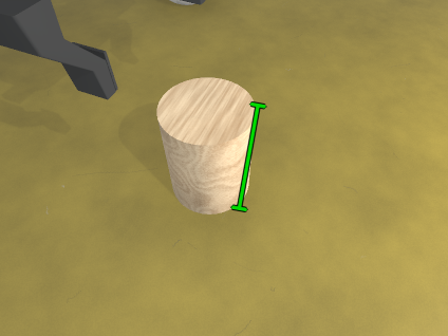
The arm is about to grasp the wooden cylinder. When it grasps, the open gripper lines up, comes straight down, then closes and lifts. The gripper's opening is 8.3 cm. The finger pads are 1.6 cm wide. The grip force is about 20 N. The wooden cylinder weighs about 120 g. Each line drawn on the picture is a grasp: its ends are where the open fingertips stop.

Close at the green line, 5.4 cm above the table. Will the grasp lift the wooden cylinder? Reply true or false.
false
